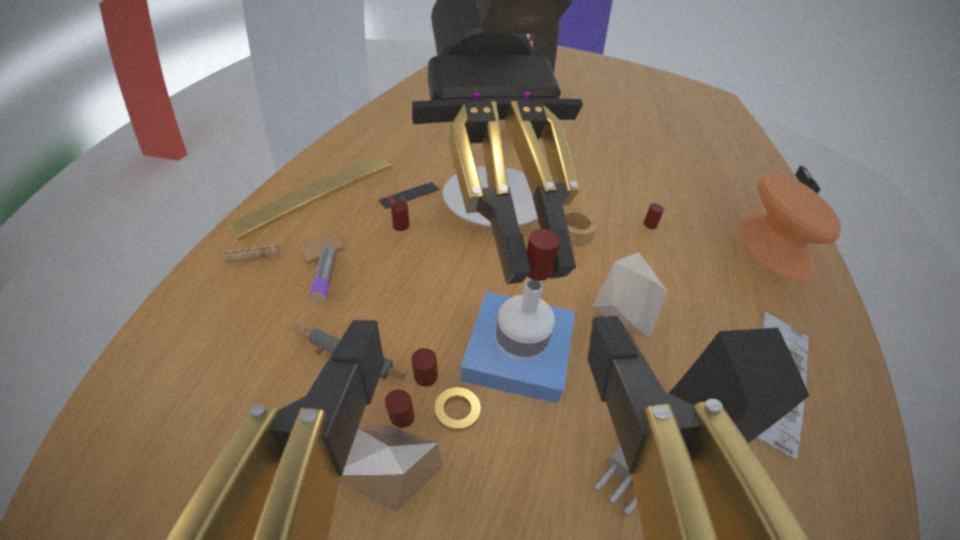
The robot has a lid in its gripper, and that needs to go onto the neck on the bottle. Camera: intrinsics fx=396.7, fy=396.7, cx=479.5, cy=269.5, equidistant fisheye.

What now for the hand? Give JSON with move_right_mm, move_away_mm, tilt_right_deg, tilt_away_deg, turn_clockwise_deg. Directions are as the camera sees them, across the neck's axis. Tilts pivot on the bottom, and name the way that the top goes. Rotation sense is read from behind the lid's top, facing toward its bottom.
{"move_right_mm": -0.1, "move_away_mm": 0.4, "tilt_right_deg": 0, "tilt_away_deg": 0, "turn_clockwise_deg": 0}
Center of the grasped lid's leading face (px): (537, 270)
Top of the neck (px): (534, 284)
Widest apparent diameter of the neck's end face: 18 px
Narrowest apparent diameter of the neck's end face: 13 px
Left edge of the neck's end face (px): (525, 282)
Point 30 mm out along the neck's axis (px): (542, 245)
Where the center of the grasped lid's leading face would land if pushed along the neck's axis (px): (534, 285)
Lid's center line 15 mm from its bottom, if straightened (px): (542, 250)
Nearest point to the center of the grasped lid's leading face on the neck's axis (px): (537, 270)
